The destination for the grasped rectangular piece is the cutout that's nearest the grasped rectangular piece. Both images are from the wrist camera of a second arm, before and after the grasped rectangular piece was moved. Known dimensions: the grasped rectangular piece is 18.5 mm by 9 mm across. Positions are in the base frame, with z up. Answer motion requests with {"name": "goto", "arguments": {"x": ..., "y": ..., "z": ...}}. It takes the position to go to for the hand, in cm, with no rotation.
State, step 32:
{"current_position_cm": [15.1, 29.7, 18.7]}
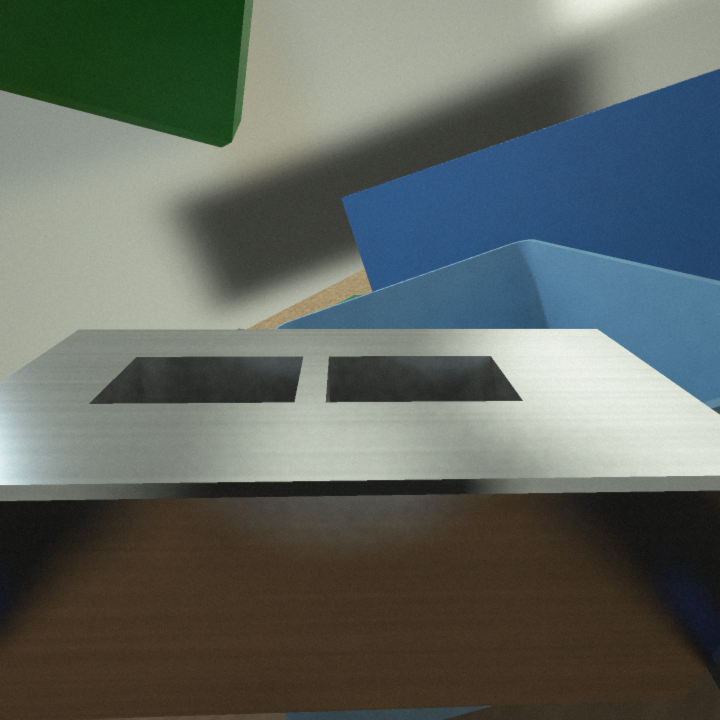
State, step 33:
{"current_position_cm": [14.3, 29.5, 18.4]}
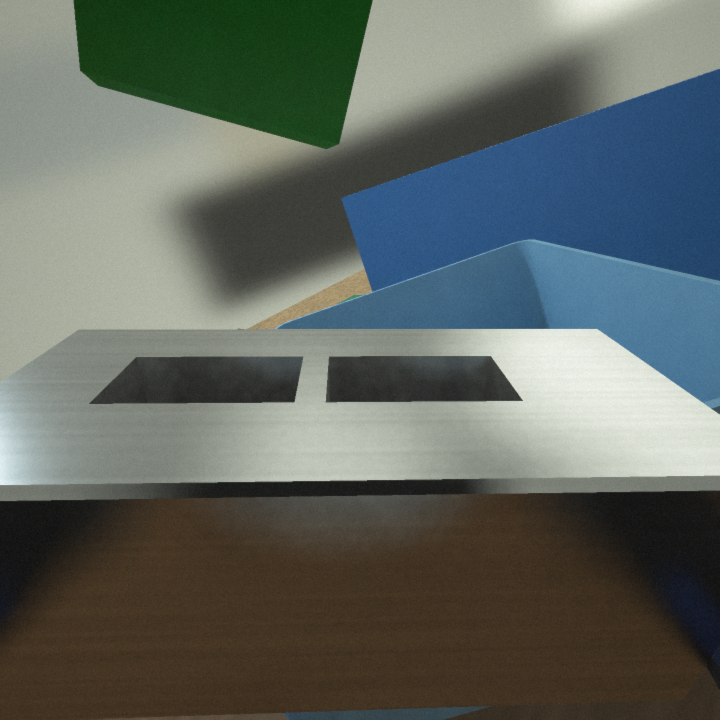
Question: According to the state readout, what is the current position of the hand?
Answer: [14.3, 29.5, 18.4]
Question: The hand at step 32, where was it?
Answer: [15.1, 29.7, 18.7]
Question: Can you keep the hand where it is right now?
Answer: {"name": "goto", "arguments": {"x": 14.3, "y": 29.5, "z": 18.4}}
